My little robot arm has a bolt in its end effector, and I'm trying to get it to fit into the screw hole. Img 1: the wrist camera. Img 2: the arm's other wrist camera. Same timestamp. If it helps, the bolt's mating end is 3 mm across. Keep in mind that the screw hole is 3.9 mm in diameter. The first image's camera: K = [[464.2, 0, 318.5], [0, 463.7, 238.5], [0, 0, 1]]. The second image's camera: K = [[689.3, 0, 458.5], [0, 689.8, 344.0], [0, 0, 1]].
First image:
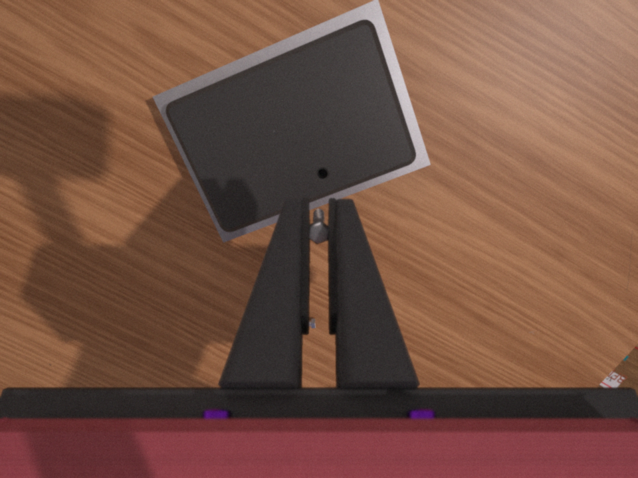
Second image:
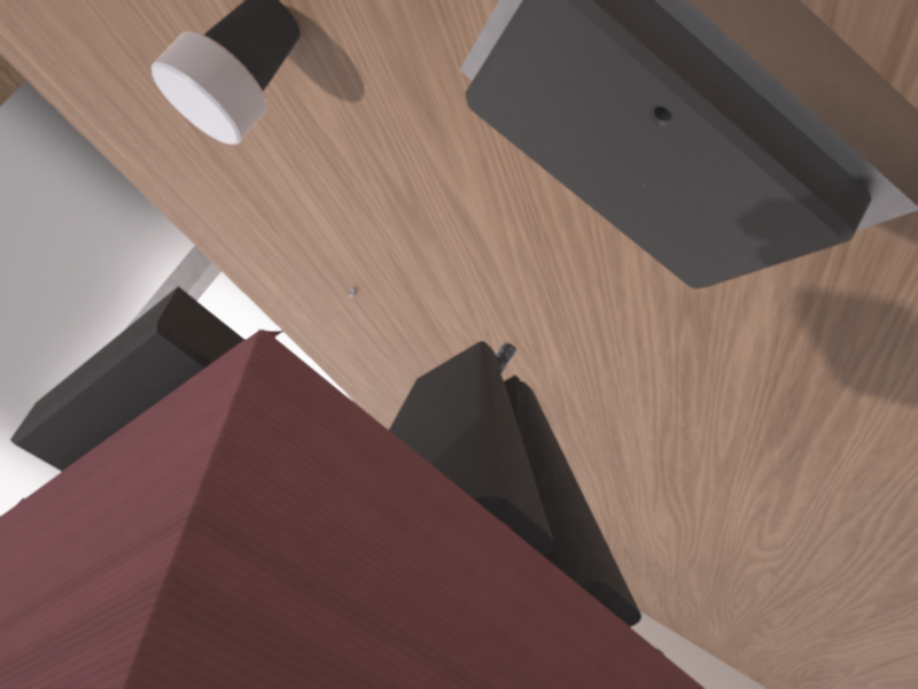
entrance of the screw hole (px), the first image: x=322, y=174
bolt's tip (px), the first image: x=318, y=213
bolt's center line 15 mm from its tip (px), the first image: x=318, y=231
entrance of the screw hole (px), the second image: x=661, y=116
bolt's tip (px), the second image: x=510, y=346
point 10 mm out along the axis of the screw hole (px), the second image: x=638, y=152
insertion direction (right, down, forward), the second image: [0.54, -0.80, 0.27]
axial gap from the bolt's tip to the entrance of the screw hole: 58.1 mm
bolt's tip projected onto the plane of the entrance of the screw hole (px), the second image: x=658, y=116
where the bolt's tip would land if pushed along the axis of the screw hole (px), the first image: x=322, y=172
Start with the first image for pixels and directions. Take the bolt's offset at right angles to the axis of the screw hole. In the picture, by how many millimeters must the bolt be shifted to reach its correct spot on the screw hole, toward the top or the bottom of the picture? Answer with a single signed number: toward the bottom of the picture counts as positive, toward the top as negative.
+0.7 mm
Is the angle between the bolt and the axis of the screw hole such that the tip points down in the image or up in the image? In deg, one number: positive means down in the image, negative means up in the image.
0
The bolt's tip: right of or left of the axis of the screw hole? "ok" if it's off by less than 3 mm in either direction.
ok
